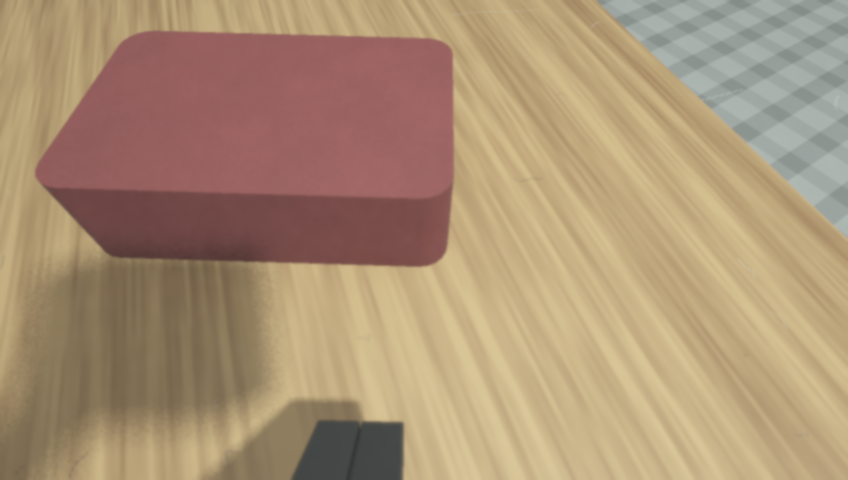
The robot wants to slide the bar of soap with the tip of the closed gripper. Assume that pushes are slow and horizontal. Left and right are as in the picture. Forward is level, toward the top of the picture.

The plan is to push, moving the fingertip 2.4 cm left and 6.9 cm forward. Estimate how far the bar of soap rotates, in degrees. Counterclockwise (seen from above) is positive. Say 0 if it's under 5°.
0

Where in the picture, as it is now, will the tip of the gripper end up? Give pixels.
(286, 173)

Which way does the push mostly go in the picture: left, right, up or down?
up

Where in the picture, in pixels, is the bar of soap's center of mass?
(280, 142)

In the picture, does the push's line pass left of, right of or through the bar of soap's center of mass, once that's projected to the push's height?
Through it

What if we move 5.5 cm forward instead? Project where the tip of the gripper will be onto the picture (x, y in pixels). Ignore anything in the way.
(378, 217)

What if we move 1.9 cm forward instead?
(368, 364)

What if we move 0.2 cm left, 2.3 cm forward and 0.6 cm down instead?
(364, 355)
